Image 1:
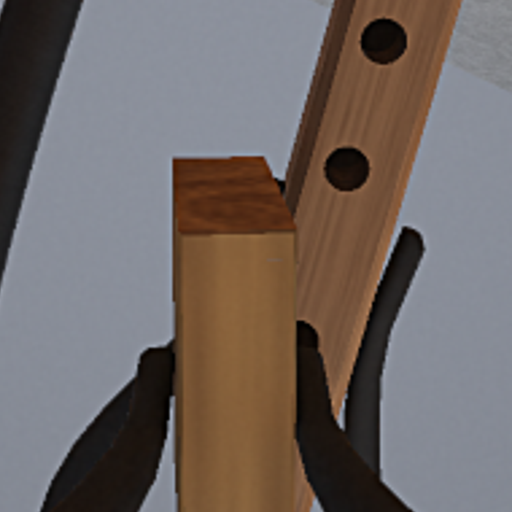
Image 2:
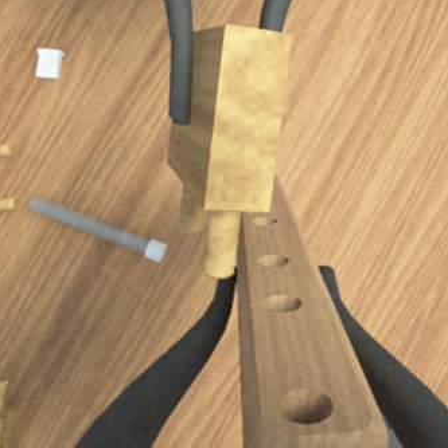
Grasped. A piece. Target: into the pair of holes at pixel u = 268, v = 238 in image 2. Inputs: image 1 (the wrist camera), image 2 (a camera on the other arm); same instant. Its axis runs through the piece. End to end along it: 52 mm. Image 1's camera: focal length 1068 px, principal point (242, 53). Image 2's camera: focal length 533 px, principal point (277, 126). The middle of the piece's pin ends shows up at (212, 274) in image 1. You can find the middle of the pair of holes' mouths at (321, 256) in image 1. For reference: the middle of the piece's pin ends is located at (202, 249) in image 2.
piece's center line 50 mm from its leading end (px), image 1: (236, 419)
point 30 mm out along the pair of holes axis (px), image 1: (327, 326)
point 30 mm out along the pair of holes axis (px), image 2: (267, 124)
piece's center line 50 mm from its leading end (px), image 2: (226, 42)
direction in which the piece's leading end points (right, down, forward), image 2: [-0.13, 0.99, 0.09]
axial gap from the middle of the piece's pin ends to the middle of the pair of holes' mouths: 0.6 mm
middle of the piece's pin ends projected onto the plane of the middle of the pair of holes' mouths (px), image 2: (202, 251)
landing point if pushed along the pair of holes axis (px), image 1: (212, 273)
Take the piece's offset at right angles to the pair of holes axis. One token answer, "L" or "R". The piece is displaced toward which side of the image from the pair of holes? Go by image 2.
L
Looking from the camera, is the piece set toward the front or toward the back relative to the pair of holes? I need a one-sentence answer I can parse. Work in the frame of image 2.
It is set toward the front.
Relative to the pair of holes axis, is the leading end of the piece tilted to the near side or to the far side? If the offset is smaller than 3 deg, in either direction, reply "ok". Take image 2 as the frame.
ok
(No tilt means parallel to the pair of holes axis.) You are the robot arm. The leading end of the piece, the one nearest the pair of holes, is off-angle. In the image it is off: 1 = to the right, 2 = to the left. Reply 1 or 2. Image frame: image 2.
2
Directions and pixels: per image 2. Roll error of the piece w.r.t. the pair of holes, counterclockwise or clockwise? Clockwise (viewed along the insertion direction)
counterclockwise
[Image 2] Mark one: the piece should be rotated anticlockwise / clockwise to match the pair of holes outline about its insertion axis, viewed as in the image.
clockwise
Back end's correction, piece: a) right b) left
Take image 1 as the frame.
b
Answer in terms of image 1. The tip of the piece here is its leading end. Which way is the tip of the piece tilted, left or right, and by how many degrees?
Left, 8 degrees
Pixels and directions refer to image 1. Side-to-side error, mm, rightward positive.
-17.6 mm
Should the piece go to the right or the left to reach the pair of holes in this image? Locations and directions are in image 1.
The right
